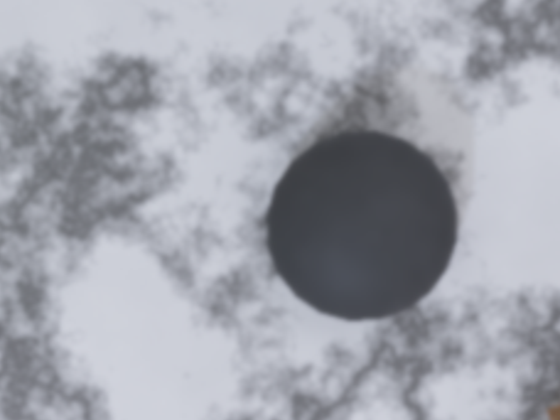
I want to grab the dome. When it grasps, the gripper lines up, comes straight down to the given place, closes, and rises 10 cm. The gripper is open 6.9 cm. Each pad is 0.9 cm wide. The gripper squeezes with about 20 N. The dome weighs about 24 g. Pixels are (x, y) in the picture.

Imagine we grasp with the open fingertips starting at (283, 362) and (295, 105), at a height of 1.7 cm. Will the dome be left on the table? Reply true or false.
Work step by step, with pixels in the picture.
Way in: clear.
The fingers overlap it by 0.4 cm from their tips.
They only catch its edge, so the first finger pushes it aside.
Answer: true
